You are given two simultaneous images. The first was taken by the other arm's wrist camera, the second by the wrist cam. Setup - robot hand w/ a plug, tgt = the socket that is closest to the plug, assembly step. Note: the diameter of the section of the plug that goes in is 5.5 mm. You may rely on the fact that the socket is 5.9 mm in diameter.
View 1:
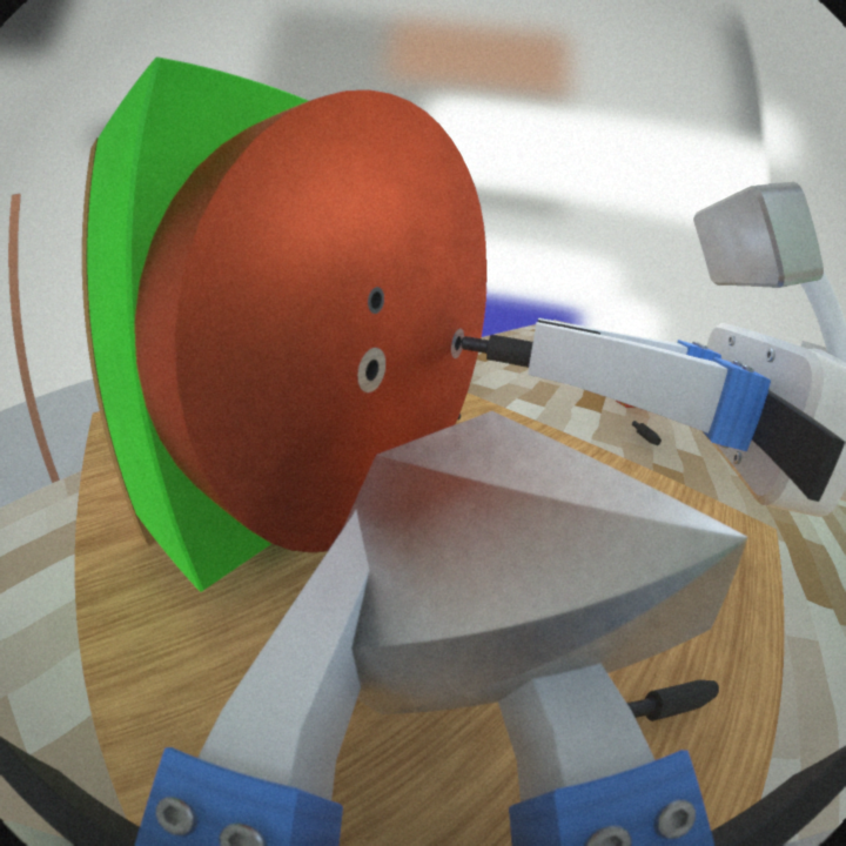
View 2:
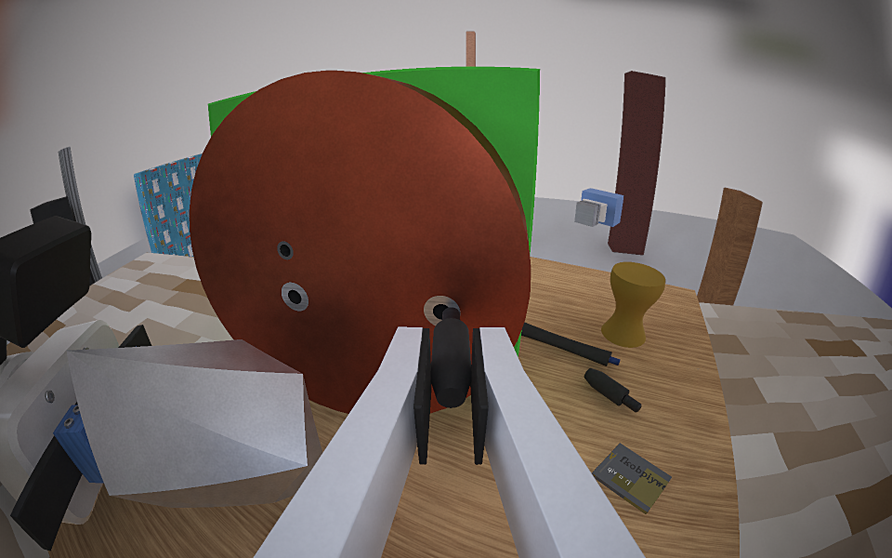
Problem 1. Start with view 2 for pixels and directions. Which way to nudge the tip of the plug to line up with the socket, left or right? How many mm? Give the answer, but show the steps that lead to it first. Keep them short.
Leading end at (451, 313), socket at (441, 311)
Gap along the axis ≈ 0.5 mm
Pushed straight in, it lands at (451, 312)
Its miss has a component of 9.3 px right
Scale that way ≈ 3.14 px/mm
Offset = 9.3 / 3.14 = 3.0 mm
Final answer: left, 3.0 mm
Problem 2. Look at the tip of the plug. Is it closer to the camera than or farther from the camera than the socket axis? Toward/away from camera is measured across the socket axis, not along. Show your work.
View 2: leading end at (451, 313), socket at (441, 311)
View 1: leading end at (462, 342), socket at (457, 343)
Let g be the gap along the axis, d the offset away from view 2's camera, and s the offset to the right in view 2
s ≈ 2.9 mm
In view 2 it looks -0.6 mm out along the axis: 0.55 g + 0.83 d - 0.02 s = -0.6
In view 1 it looks 1.6 mm out along the axis: 0.92 g - 0.03 d + 0.38 s = 1.6
Solving: g = 0.5 mm, d = -1.0 mm
Final answer: closer
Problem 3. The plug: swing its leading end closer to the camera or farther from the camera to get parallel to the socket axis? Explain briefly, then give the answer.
Leading end at (451, 313)
30 mm back along its center line: (451, 376)
If it were straight, that would be at (431, 376)
The difference has a component of 4.6 px closer to the camera
At about 2.91 px/mm, that's 4.6 / 2.91 = 1.6 mm
Its tail end leans asin(1.6 / 30) = 3° that way, so its leading end points farther from the camera
Final answer: closer
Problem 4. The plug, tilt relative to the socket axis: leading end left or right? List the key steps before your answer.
Leading end at (451, 313)
30 mm back along its center line: (451, 376)
If it were straight, that would be at (431, 376)
The difference has a component of 18.6 px right
At about 4.04 px/mm, that's 18.6 / 4.04 = 4.6 mm
Its tail end leans asin(4.6 / 30) = 9° that way, so its leading end points left
Final answer: left
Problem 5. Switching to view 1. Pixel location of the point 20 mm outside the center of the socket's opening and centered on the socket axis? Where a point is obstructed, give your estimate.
(506, 353)
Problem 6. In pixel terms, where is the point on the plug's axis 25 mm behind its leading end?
(524, 353)
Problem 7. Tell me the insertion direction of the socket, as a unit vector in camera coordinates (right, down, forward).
[-0.87, -0.27, 0.42]
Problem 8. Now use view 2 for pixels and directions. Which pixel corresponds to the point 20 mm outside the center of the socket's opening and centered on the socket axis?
(428, 349)
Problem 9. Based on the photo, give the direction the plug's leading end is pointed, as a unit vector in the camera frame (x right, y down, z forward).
[0.01, -0.44, 0.90]
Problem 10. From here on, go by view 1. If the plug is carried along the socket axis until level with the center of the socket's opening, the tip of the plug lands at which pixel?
(461, 342)
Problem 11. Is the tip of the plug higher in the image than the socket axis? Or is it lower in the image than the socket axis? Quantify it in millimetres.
higher, 0.7 mm
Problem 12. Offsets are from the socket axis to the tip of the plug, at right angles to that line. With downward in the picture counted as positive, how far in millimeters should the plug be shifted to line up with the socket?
+0.7 mm
